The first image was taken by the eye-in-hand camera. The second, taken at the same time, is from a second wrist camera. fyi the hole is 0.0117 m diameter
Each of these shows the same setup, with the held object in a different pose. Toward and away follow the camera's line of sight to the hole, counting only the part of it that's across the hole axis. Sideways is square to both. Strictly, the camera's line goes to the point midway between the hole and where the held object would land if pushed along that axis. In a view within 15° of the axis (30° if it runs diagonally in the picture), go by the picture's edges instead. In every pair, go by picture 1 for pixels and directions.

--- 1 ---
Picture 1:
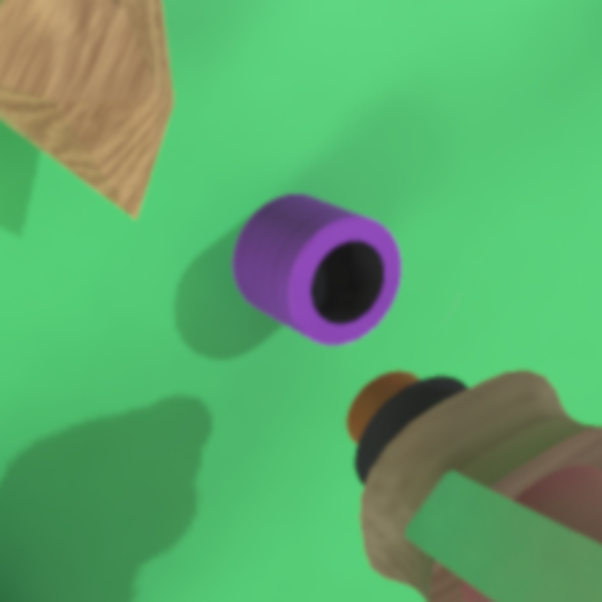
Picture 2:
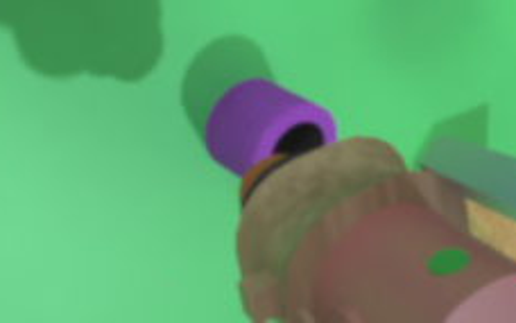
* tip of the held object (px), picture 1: (383, 407)

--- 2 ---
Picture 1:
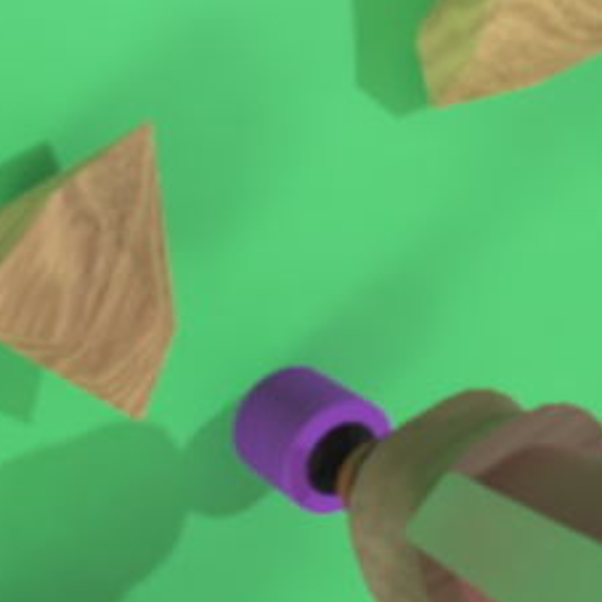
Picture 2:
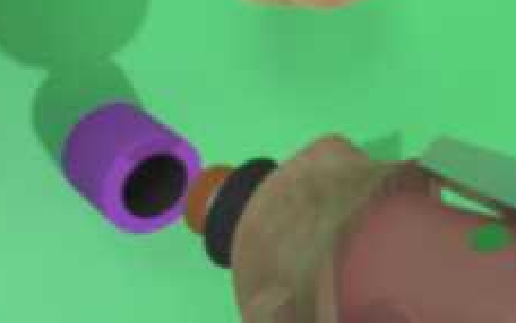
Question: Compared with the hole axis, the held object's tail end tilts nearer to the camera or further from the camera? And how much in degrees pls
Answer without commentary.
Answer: 10° nearer
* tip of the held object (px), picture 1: (375, 480)

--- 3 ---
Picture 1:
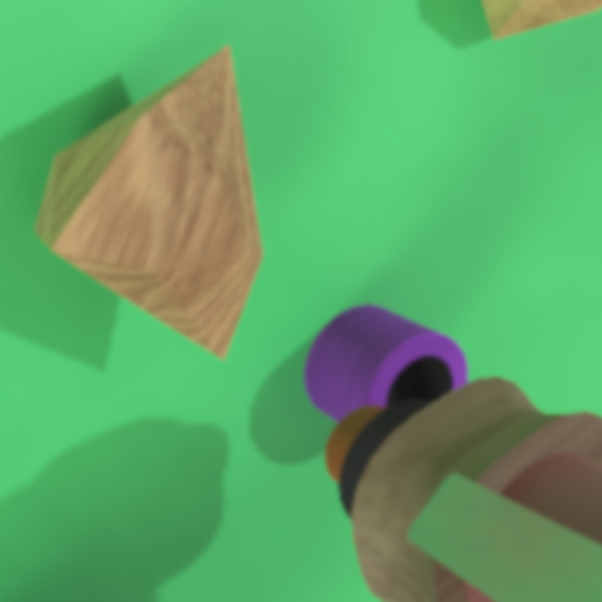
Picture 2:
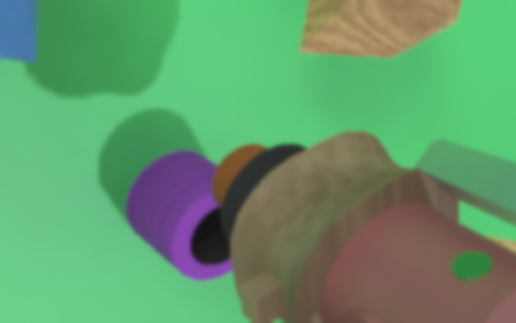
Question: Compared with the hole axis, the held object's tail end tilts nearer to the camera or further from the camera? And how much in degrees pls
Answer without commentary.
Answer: 1° further
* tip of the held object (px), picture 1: (360, 444)

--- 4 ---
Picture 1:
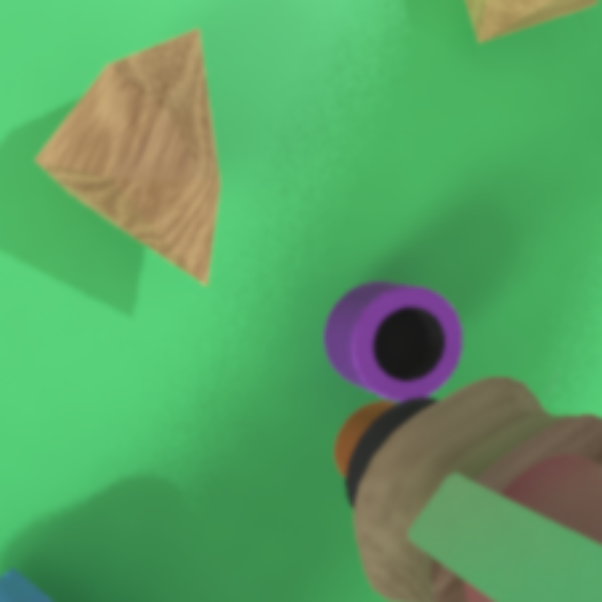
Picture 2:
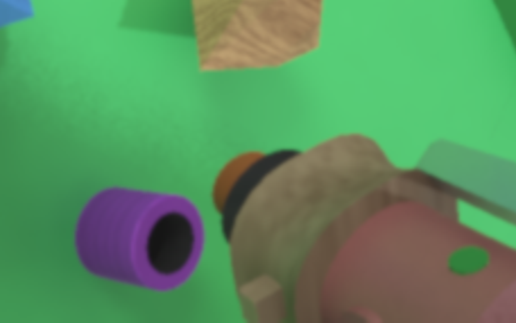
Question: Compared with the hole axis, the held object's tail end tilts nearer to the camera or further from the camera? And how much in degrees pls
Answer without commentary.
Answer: 21° further
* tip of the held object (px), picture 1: (370, 440)
